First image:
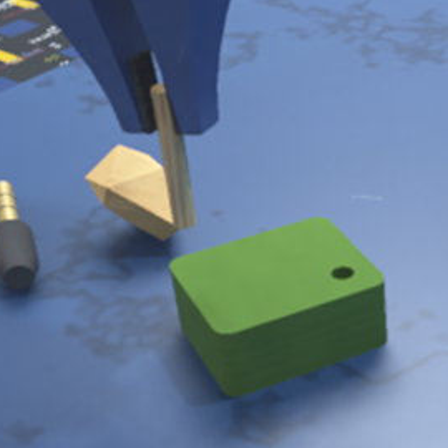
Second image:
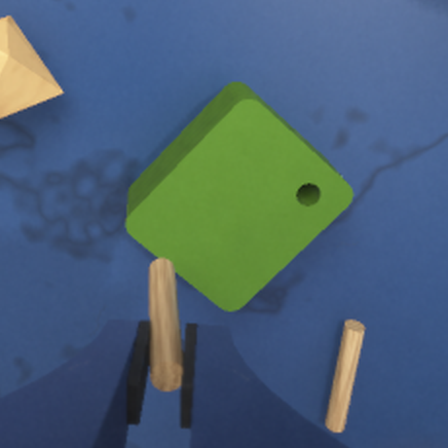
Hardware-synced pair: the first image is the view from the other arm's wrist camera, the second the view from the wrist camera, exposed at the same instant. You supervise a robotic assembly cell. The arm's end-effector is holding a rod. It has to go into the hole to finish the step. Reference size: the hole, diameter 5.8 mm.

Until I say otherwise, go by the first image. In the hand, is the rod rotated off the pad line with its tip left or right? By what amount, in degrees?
Left, 6 degrees
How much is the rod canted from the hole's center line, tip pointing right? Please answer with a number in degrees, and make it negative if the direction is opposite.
-1
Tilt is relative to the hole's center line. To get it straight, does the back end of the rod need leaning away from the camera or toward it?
Toward the camera
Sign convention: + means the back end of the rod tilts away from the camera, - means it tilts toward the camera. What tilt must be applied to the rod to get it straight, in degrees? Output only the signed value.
-2
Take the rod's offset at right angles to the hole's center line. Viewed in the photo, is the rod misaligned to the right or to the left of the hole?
Left
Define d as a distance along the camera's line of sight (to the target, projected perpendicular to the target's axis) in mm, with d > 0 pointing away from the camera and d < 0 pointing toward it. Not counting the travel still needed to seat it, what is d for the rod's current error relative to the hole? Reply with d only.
7.4
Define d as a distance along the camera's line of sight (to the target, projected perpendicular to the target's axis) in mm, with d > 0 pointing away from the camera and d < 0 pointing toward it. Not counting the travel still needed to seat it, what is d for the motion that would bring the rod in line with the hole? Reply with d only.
-7.4
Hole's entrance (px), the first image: (342, 273)
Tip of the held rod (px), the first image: (184, 223)
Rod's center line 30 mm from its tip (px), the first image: (166, 105)
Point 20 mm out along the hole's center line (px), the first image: (336, 201)
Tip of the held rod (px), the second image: (161, 270)
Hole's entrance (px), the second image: (308, 194)
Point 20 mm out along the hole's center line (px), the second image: (334, 233)
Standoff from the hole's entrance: 14.6 mm
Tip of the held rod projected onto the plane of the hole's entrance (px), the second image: (160, 238)
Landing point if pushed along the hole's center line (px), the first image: (193, 274)
